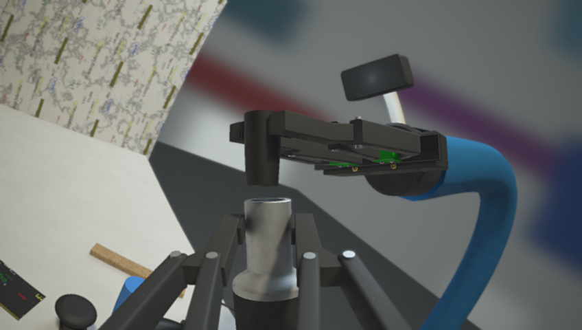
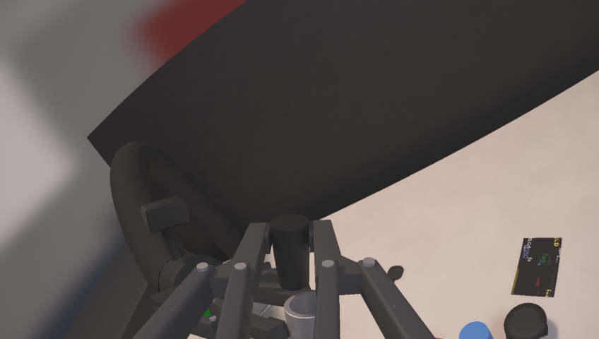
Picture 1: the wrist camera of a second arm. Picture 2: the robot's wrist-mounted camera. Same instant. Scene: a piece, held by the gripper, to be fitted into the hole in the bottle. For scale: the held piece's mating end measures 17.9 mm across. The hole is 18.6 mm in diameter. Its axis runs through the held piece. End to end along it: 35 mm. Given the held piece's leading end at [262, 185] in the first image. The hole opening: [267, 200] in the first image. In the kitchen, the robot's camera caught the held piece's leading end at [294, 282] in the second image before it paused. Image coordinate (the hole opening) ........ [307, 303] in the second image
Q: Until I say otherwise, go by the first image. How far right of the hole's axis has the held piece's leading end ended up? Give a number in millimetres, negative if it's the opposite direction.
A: -2.6
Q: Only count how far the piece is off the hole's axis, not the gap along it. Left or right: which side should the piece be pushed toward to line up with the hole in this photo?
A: right
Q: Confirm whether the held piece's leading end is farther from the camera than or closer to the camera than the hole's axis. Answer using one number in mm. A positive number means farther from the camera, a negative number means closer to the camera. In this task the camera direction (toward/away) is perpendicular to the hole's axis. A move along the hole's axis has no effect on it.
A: -11.2
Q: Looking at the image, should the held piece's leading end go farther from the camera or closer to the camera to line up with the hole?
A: farther
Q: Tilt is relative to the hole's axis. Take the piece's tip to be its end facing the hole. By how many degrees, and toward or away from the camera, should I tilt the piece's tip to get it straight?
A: 5 degrees, away from the camera.
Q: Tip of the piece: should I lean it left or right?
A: Right.
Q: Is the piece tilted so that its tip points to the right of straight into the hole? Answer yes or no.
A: no
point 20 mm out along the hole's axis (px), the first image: [266, 161]
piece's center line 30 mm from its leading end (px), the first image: [262, 125]
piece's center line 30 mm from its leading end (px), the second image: [289, 231]
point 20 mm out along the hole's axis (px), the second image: [303, 270]
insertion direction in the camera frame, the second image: [0.10, 0.98, 0.19]
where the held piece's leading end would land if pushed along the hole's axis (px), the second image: [295, 294]
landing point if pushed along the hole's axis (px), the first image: [262, 202]
